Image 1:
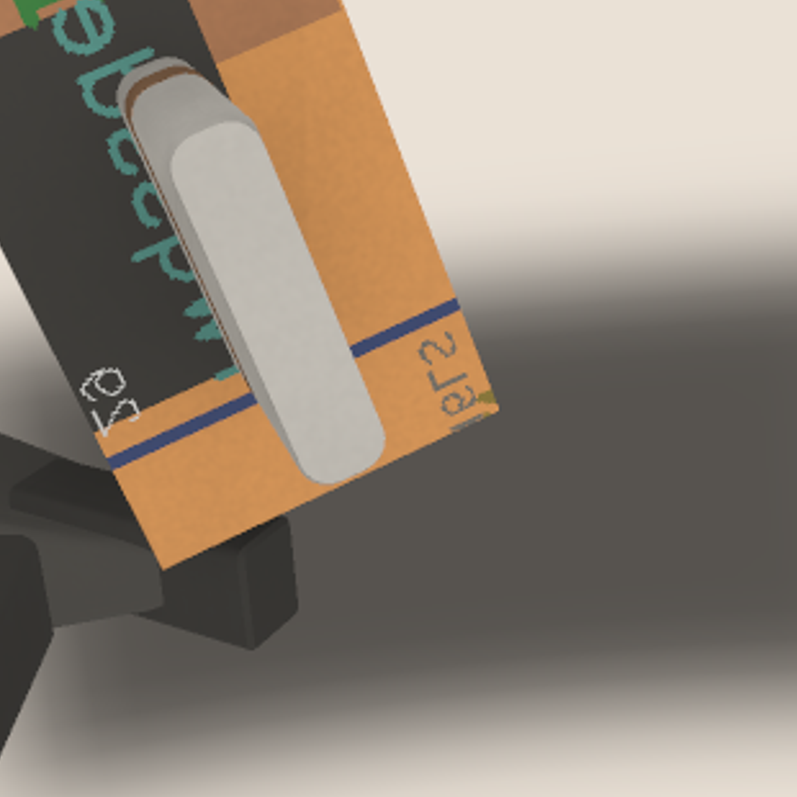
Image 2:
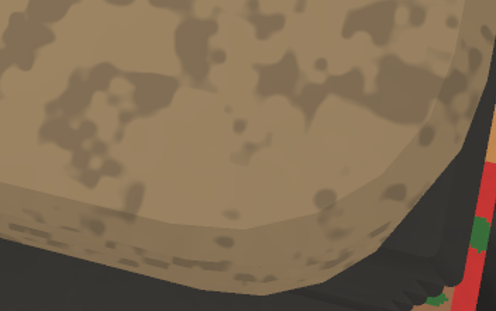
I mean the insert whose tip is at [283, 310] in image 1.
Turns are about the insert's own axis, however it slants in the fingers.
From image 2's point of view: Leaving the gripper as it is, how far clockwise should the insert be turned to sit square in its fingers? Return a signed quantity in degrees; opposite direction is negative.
-16
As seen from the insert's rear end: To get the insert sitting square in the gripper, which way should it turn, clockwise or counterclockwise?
Counterclockwise
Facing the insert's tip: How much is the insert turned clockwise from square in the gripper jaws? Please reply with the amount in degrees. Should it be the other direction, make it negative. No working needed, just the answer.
-16
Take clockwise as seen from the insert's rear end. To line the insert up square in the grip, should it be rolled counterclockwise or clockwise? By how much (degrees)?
Counterclockwise, 16 deg
